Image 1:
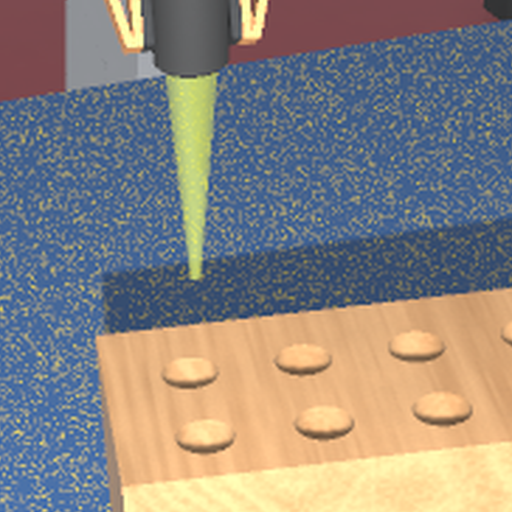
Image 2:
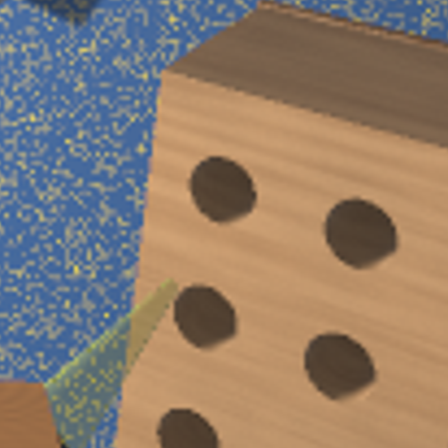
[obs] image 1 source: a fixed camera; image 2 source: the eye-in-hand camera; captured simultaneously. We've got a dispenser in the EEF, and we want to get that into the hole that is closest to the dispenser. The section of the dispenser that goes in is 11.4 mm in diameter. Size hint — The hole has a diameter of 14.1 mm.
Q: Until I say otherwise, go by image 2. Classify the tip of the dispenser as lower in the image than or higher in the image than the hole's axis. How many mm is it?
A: 1.1 mm lower
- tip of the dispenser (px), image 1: (195, 277)
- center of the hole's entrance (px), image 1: (205, 436)
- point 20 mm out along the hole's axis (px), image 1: (201, 365)
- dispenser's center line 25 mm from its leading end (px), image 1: (193, 178)
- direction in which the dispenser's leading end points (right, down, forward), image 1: [0.05, 0.83, 0.56]
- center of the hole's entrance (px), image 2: (222, 190)
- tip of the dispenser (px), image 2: (172, 285)
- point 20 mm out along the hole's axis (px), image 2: (184, 227)
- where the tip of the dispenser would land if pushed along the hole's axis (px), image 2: (251, 202)
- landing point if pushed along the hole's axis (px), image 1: (203, 422)
